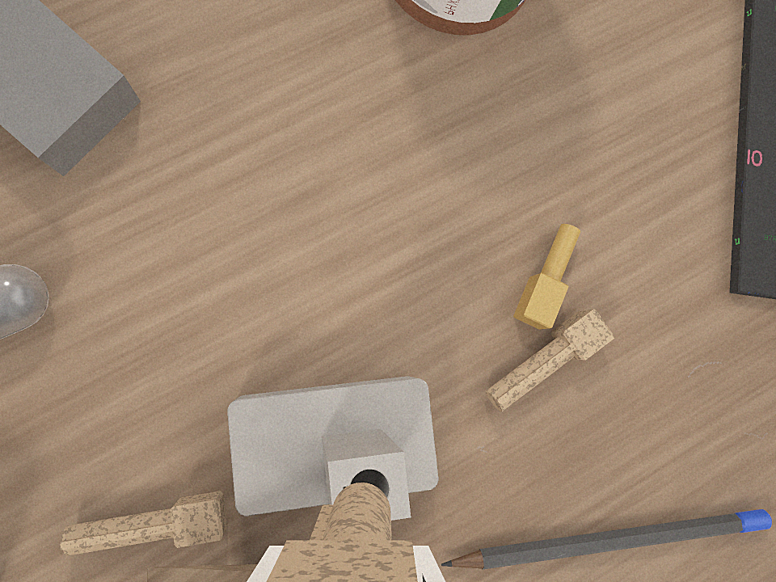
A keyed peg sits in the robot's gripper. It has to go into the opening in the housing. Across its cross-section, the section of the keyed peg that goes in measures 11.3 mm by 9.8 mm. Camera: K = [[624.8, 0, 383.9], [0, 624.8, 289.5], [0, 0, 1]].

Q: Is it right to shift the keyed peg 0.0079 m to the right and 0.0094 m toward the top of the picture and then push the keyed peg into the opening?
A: Not yet. That move goes the wrong way. Tilt the keyed peg's tail end 7° to the right, pivoting on its tip. Twist it 6° anticlockwise, as seen from its tail end. Move the keyed peg 0.0079 m to the right and 0.0094 m toward the bottom of the picture. Then guide it straight in.
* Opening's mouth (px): [369, 489]
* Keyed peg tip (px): [361, 512]
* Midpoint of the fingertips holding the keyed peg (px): [349, 561]
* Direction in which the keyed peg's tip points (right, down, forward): [0.00, 0.08, 1.00]
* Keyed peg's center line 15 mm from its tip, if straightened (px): [371, 539]
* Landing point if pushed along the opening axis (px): [339, 453]
